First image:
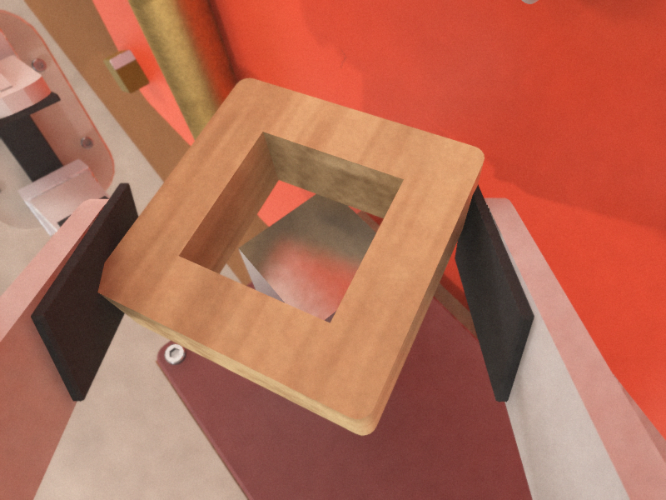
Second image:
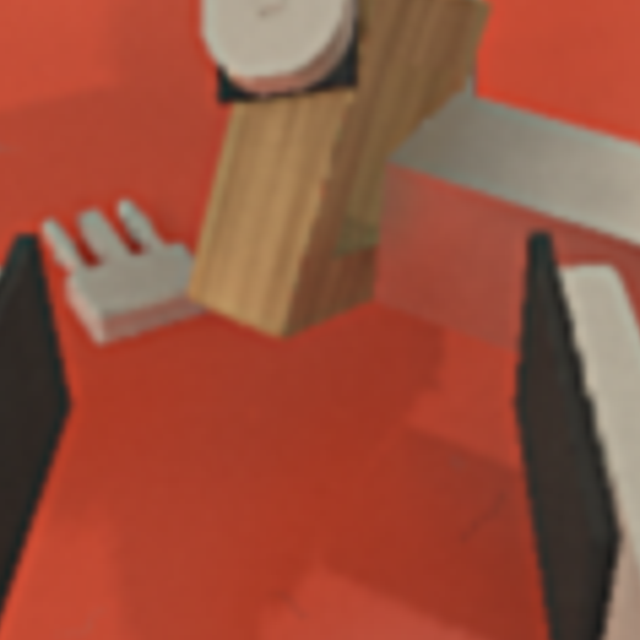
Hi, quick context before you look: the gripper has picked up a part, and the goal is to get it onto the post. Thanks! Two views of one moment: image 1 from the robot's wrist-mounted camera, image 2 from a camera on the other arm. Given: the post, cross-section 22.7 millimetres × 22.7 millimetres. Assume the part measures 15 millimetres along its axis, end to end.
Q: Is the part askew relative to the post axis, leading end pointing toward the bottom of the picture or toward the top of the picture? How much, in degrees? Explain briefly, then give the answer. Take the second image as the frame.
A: Leading end at [395, 159]
10 mm back along its center line: [333, 136]
If it were straight, that would be at [333, 139]
The difference has a component of 2.9 px toward the top of the picture
At about 7.06 px/mm, that's 2.9 / 7.06 = 0.4 mm
Its rear end leans asin(0.4 / 10) = 2° that way, so its leading end points toward the bottom of the picture
=> down, 2°
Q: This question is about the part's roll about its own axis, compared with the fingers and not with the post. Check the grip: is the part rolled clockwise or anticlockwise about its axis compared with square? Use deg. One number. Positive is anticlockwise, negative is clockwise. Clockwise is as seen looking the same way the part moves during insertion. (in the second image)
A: -26
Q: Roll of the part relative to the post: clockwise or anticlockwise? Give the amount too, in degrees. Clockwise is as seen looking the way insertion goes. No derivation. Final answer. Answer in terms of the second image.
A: anticlockwise, 24°
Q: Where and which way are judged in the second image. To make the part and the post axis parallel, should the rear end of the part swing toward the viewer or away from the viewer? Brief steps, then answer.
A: Leading end at [395, 159]
10 mm back along its center line: [333, 136]
If it were straight, that would be at [333, 139]
The difference has a component of 1.3 px toward the viewer
At about 2.82 px/mm, that's 1.3 / 2.82 = 0.5 mm
Its rear end leans asin(0.5 / 10) = 3° that way, so its leading end points away from the viewer
=> away
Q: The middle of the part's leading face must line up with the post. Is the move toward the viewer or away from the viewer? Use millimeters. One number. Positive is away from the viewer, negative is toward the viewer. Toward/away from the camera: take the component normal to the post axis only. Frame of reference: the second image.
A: 1.0
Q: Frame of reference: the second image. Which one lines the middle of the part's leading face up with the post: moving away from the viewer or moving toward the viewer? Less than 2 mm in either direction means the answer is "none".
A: none
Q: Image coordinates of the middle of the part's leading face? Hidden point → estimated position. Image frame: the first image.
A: [306, 258]
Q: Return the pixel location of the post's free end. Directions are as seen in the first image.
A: [319, 253]
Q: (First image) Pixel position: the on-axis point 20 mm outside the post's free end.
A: [310, 193]
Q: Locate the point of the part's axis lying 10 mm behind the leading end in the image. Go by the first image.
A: [297, 231]
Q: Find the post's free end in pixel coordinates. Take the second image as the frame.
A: [416, 195]
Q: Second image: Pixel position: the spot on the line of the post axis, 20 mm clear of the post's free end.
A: [294, 155]
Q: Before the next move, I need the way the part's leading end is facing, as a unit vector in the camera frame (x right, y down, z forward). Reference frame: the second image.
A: [0.88, 0.38, -0.27]
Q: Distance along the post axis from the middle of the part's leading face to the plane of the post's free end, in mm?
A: 4.4 mm
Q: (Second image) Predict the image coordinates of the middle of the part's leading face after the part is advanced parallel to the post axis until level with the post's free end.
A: [422, 168]
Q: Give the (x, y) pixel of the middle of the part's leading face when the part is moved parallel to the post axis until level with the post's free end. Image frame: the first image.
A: [308, 269]
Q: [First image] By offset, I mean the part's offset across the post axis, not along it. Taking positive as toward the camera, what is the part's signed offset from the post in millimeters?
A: +3.1 mm
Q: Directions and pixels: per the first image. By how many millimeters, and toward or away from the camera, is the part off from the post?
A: 3.1 mm toward the camera.
